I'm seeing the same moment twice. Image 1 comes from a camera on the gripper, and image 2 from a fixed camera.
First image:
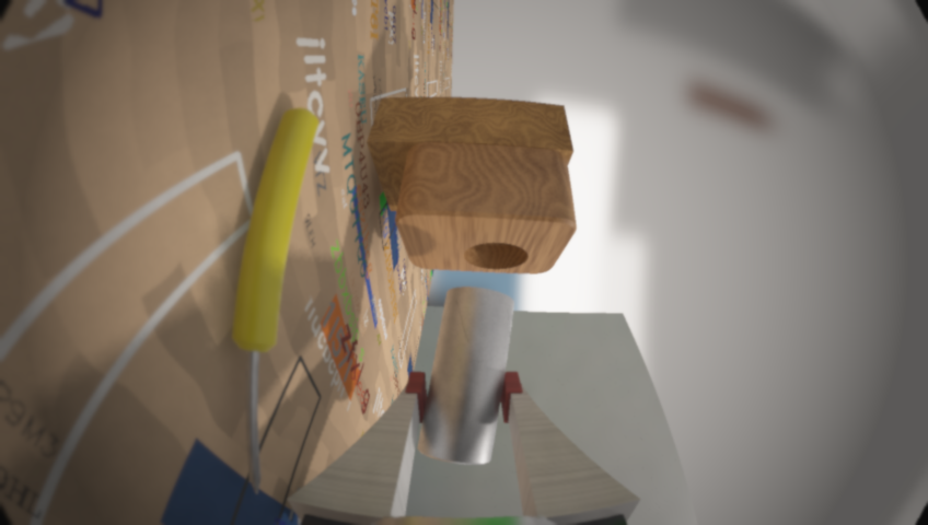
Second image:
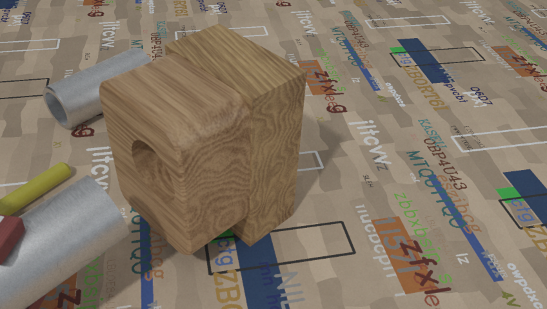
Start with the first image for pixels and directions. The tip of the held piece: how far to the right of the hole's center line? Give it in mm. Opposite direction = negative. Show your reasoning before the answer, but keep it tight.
Tip at (480, 298), hole at (495, 257)
Gap along the axis ≈ 22.9 mm
Pushed straight in, it lands at (482, 254)
Its miss has a component of 13.9 px left
Scale that way ≈ 2.01 px/mm
Offset = 13.9 / 2.01 = 6.9 mm
So: -6.9
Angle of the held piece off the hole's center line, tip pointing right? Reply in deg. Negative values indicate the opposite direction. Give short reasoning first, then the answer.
Tip at (480, 298)
50 mm back along its center line: (462, 406)
If it were straight, that would be at (475, 407)
The difference has a component of 13.1 px left
At about 2.31 px/mm, that's 13.1 / 2.31 = 5.7 mm
Its back end leans asin(5.7 / 50) = 7° that way, so its tip points right
So: 7
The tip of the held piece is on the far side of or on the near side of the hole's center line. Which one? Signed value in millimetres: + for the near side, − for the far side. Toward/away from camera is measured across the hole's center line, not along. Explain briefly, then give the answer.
The first image: tip at (480, 298), hole at (495, 257)
The second image: tip at (106, 205), hole at (152, 172)
Let g be the gap along the axis, d the offset away from the first image's camera, and s the offset to the right in the first image
s ≈ -6.9 mm
In the first image it looks 19.5 mm out along the axis: 0.91 g + 0.41 d + 0.01 s = 19.5
In the second image it looks 23.9 mm out along the axis: 0.93 g - 0.26 d - 0.24 s = 23.9
Solving: g = 23.0 mm, d = -3.3 mm
So: 3.3
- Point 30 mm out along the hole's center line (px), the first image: (494, 315)
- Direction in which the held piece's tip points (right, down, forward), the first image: [0.17, -0.91, 0.39]
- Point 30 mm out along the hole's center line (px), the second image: (92, 205)
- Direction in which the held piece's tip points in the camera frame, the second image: [0.71, -0.53, 0.48]
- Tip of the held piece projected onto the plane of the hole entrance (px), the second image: (150, 180)
